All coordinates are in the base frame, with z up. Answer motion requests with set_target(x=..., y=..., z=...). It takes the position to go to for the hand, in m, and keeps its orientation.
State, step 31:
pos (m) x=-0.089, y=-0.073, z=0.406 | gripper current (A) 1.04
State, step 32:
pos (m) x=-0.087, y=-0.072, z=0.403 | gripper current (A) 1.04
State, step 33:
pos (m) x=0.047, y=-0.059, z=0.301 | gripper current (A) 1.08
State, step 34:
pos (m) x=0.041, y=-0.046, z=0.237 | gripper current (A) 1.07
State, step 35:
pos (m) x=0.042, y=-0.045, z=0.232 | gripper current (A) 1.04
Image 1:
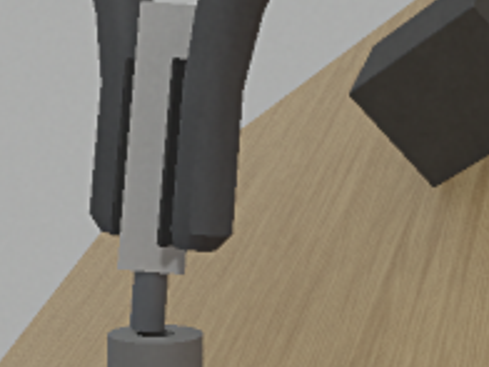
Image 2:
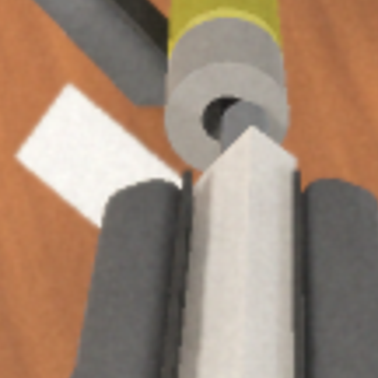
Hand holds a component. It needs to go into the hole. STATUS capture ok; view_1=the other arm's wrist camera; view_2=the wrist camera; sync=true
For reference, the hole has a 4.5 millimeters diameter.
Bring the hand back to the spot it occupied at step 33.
set_target(x=0.047, y=-0.059, z=0.301)
